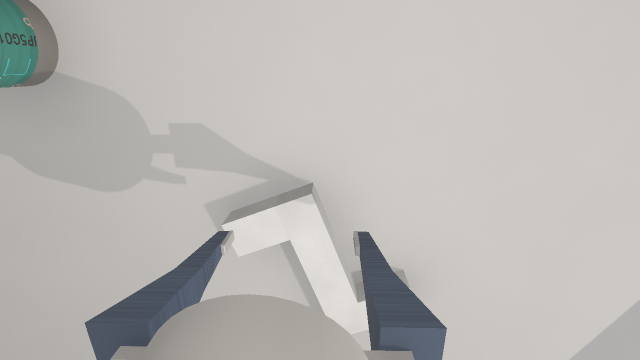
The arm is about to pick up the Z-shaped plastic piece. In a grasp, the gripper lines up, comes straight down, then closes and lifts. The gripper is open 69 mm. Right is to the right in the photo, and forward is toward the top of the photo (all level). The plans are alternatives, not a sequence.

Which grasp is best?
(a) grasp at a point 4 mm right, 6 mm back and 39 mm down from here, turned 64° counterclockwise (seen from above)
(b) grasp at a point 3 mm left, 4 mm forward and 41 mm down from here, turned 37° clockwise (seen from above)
(a)
